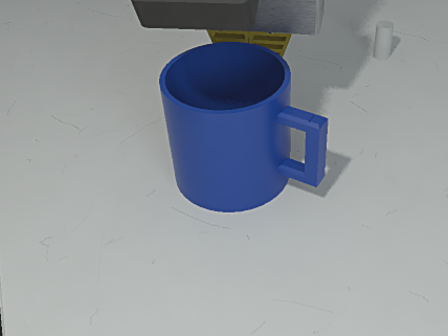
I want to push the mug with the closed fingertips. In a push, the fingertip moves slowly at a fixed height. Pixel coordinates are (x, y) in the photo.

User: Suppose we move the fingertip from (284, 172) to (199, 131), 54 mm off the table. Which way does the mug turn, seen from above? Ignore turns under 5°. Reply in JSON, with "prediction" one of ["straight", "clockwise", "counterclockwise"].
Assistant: {"prediction": "clockwise"}
